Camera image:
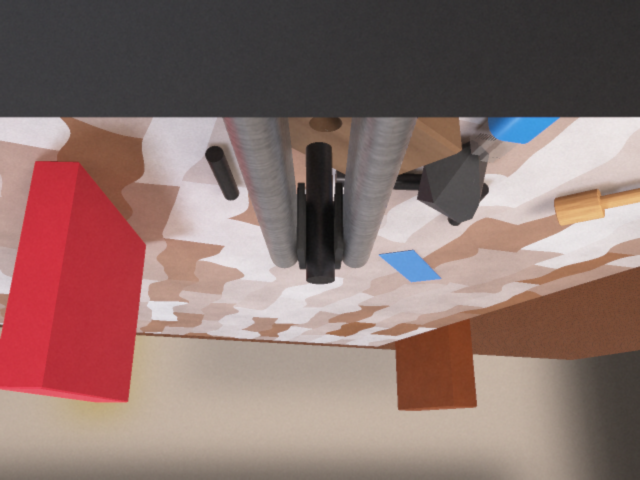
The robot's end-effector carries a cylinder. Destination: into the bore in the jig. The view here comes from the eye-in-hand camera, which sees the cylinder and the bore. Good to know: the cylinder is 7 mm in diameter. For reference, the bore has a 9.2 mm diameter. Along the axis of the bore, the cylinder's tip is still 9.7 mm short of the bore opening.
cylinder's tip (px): (318, 148)
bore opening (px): (325, 123)
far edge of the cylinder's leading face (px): (318, 155)
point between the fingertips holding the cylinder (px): (319, 238)
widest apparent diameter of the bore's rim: 33 px
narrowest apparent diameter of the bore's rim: 18 px
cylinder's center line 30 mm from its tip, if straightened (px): (318, 257)
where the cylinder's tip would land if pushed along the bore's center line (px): (319, 116)
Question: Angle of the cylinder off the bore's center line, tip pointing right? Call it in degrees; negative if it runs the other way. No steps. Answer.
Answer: -1
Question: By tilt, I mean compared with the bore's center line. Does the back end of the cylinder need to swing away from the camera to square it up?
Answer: Yes
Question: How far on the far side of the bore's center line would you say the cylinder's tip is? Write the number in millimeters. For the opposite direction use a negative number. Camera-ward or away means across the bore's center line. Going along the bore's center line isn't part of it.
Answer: -3.4
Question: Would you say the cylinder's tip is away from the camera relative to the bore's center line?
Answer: no
